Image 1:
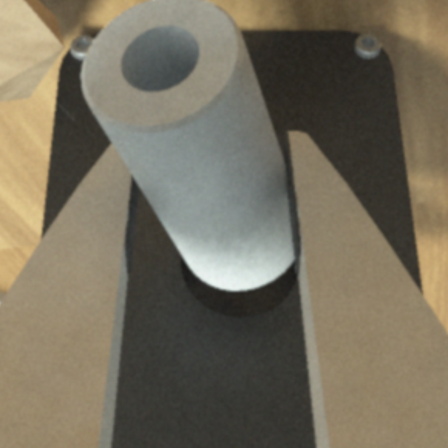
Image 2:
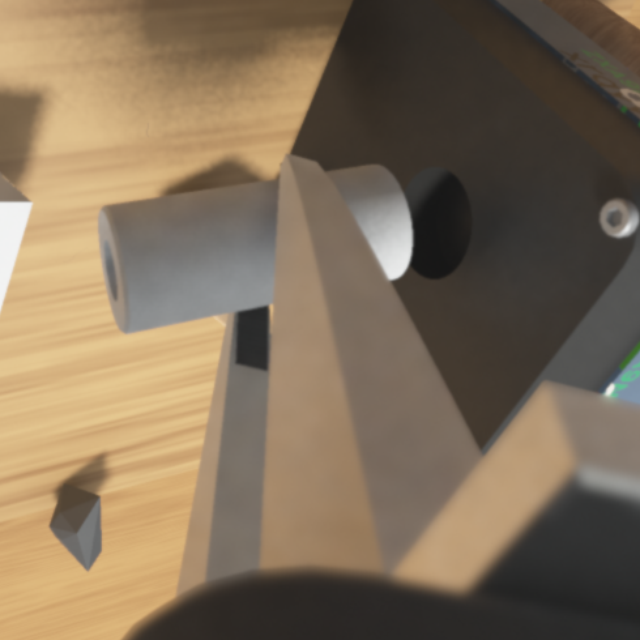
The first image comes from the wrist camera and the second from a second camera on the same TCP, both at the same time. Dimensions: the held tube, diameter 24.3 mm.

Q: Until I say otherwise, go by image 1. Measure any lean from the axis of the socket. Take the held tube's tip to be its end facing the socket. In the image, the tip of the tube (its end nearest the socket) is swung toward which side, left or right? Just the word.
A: right
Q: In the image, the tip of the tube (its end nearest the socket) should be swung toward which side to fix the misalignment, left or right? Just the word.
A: left
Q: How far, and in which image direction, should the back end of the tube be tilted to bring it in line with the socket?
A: 13° to the right
